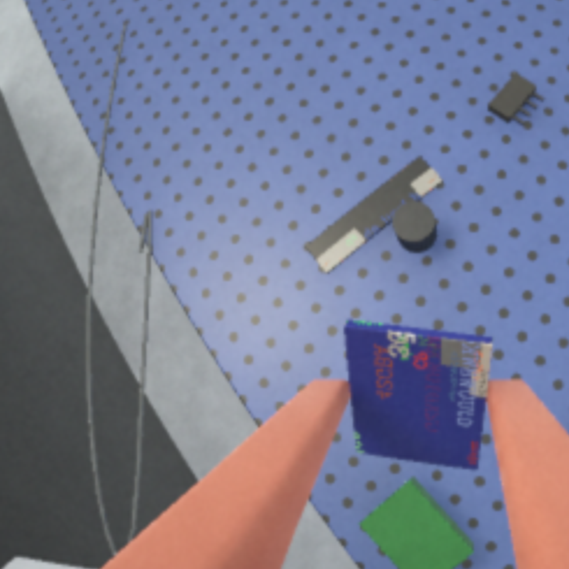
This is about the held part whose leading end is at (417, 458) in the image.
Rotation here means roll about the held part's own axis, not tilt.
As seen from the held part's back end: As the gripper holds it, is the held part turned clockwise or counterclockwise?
Clockwise
